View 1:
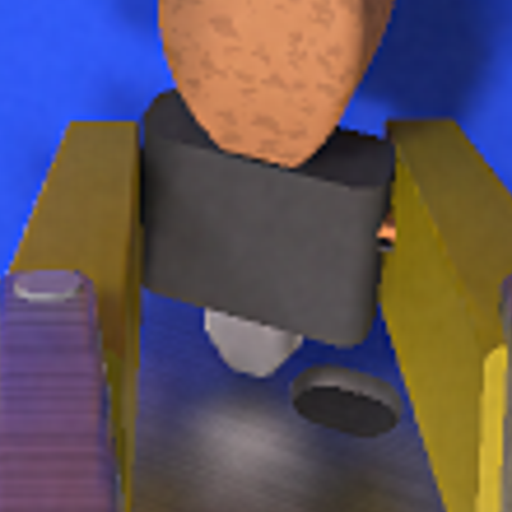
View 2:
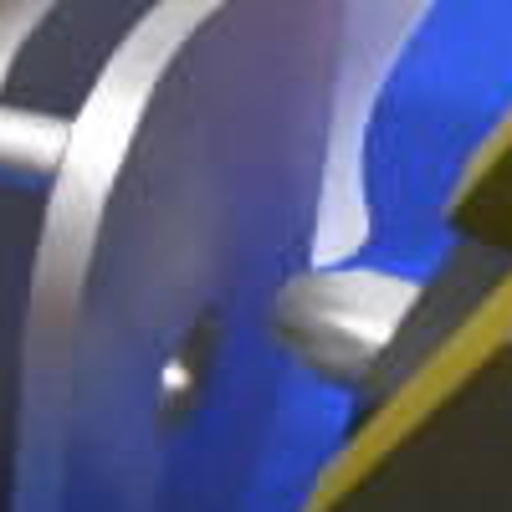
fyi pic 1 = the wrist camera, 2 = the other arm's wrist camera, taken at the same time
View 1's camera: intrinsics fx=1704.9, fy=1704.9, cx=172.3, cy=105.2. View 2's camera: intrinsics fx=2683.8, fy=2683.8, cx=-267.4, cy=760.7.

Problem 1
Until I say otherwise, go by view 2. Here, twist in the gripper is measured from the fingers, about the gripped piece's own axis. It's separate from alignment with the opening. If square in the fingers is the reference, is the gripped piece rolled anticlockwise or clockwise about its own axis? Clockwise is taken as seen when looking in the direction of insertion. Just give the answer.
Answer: Clockwise

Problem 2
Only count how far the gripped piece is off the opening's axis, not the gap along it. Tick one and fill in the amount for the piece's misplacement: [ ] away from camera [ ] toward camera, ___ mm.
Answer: Away from camera, 8 mm

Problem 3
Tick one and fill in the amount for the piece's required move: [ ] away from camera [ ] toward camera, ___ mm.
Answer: Toward camera, 8 mm

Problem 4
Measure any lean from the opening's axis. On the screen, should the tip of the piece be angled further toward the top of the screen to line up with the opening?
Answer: No

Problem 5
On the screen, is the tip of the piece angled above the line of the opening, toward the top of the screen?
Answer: Yes

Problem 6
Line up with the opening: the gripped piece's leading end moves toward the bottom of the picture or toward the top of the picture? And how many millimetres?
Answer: Down, 6 mm
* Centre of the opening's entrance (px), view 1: (346,400)
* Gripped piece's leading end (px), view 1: (251,360)
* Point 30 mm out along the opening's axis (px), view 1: (366,187)
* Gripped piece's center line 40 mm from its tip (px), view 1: (276,40)
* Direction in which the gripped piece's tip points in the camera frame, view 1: [-0.03, 0.80, 0.60]
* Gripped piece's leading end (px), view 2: (281,304)
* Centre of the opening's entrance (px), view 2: (189,372)
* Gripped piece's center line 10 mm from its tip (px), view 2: (410,346)
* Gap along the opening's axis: 3 mm
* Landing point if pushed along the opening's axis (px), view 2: (242,295)
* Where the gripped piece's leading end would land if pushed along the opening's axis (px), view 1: (250,380)

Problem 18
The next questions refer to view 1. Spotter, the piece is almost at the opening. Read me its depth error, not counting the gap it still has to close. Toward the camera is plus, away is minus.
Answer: -2 mm

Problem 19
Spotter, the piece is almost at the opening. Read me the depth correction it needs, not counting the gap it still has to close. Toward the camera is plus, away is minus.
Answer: +2 mm
